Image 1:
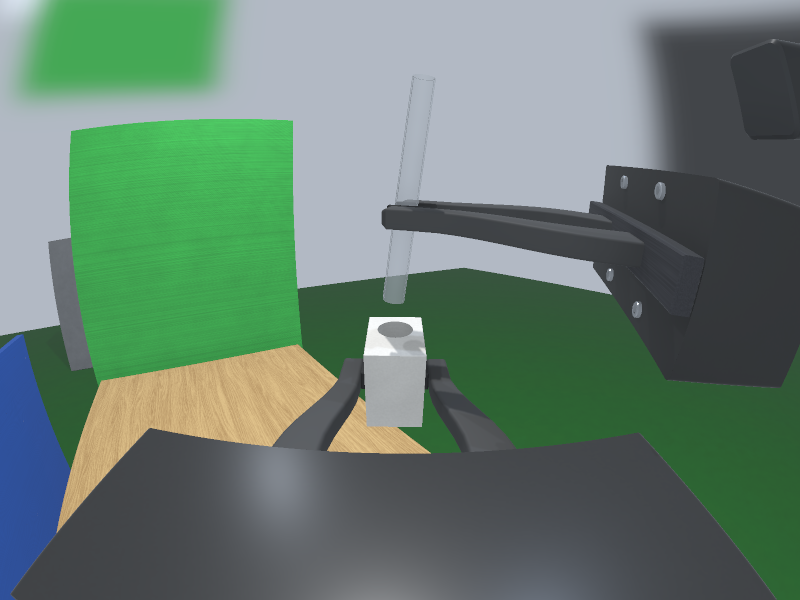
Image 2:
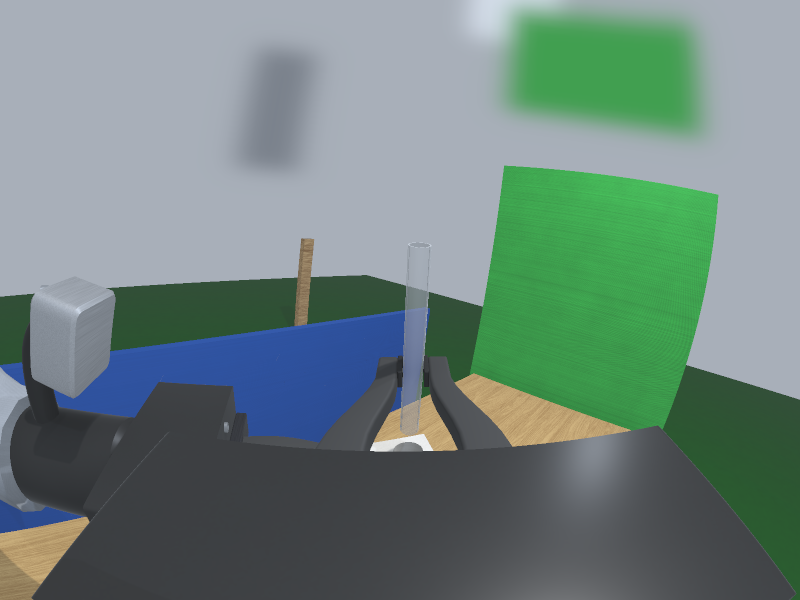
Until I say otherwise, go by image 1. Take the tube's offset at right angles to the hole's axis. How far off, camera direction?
1 mm too far from the camera.
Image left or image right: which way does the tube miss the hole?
Image left
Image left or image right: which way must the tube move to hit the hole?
Image right
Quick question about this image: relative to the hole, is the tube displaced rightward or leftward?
It's displaced leftward.
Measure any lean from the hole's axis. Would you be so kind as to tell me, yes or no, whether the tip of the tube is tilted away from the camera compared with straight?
No
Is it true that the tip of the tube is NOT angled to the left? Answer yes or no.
no
